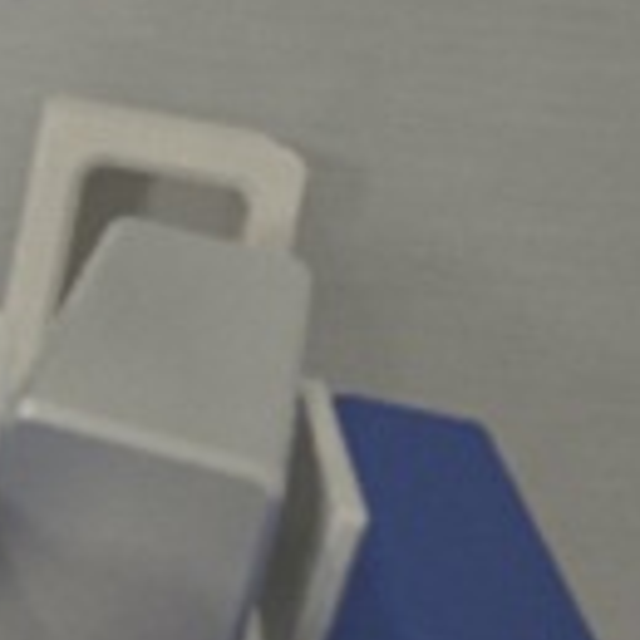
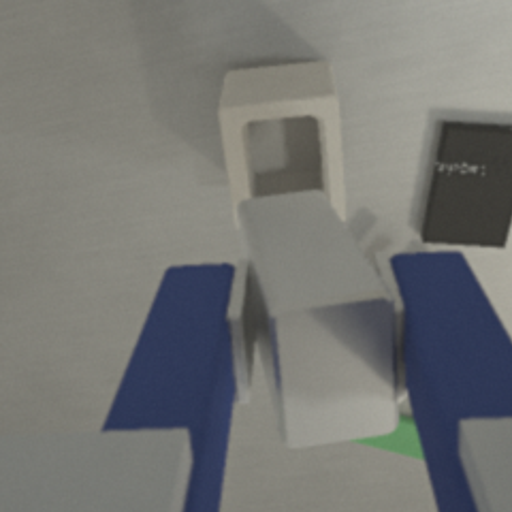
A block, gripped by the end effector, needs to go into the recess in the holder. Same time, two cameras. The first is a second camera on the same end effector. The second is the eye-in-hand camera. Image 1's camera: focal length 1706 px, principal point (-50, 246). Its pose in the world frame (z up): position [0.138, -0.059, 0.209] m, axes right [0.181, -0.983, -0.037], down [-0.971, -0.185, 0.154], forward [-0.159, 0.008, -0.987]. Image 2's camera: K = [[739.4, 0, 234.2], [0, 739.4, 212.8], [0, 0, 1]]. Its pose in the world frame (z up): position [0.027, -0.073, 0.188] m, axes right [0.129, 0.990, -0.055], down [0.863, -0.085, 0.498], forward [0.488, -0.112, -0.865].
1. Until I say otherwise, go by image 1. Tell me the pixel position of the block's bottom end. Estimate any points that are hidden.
(181, 364)
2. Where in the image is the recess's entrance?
(148, 290)
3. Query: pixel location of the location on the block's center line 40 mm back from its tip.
(115, 565)
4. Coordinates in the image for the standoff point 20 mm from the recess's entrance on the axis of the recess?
(164, 327)
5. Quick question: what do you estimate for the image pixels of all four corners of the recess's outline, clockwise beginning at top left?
(86, 161), (257, 193), (209, 416), (42, 384)
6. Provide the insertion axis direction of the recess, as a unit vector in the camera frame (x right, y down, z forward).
[0.04, -0.15, 0.99]
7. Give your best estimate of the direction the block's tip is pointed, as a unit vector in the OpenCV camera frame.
[0.23, -0.27, 0.94]
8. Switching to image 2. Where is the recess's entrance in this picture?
(284, 167)
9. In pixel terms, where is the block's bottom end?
(284, 249)
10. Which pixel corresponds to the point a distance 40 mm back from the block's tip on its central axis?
(327, 351)
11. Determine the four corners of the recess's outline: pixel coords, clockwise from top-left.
(239, 124), (318, 116), (325, 209), (252, 215)
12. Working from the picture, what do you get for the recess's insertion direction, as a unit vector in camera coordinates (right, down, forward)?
[0.05, -0.50, 0.87]
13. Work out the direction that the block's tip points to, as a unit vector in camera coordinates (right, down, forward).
[-0.10, -0.34, 0.94]
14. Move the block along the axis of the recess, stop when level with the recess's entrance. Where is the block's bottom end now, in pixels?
(284, 168)
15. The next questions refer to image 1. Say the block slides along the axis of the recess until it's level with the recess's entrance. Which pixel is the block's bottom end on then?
(148, 288)
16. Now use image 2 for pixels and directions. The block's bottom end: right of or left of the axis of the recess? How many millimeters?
0 mm
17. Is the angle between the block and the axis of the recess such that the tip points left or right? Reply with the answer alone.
left
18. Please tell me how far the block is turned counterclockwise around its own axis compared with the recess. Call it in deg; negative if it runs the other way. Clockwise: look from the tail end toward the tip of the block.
-2
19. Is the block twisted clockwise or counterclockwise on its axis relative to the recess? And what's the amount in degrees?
clockwise, 2°
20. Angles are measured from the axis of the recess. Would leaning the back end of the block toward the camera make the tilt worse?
Yes
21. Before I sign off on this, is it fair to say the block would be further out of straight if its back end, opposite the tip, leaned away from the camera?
No
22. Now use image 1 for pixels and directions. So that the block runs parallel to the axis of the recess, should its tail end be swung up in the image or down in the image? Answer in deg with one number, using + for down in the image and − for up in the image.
-7
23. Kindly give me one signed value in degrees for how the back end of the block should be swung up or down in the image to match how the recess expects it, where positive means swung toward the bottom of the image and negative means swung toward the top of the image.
-7°
